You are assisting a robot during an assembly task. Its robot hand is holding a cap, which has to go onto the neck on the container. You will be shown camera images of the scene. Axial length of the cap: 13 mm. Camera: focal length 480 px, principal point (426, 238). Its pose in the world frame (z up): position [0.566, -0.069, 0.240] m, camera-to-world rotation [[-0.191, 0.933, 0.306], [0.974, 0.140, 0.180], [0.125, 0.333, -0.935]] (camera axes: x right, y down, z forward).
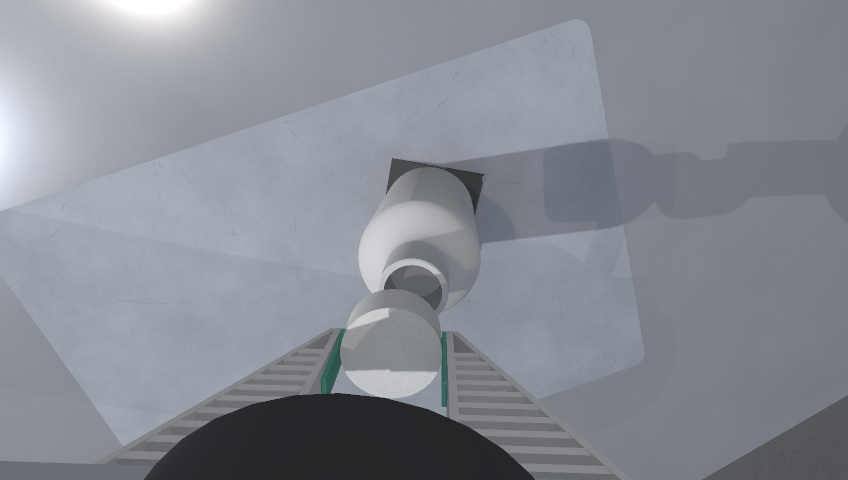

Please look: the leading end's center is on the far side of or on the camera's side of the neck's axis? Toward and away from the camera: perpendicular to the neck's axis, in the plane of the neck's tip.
far side
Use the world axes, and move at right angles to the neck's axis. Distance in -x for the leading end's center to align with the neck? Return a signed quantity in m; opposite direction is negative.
+0.0101
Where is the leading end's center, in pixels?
(394, 331)
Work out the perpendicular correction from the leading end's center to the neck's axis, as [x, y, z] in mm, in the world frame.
[-10.1, 3.2, 0.6]
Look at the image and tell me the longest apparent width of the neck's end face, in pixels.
69
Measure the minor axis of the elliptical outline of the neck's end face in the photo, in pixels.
62
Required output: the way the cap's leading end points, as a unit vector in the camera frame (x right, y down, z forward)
[0.00, -0.29, 0.96]
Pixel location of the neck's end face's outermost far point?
(406, 322)
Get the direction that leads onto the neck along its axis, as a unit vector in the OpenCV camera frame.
[0.05, -0.30, 0.95]
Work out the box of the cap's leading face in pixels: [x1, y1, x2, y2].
[347, 288, 440, 372]
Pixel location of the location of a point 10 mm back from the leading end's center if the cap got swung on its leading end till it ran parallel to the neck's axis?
(390, 349)
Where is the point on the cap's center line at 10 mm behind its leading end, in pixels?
(391, 348)
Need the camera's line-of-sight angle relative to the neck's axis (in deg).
24
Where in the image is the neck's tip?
(412, 292)
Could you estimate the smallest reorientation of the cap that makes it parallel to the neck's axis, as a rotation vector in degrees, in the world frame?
[3, 1, 0]
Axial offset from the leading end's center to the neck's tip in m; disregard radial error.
0.0083 m
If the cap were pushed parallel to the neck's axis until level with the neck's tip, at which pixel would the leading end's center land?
(397, 318)
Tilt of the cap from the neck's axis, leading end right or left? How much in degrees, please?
3° left
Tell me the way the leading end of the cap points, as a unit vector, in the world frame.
[0.02, 0.13, -0.99]
